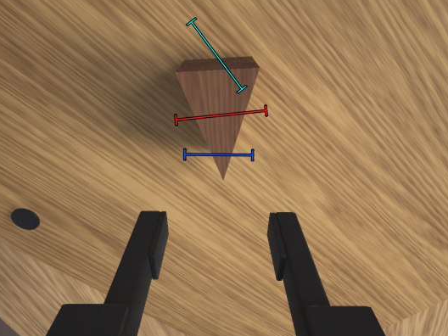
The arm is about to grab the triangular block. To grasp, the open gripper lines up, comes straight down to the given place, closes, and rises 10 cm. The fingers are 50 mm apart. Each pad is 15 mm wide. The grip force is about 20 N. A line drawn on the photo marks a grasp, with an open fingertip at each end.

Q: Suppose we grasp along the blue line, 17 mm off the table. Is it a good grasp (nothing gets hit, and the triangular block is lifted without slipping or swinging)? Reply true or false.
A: true
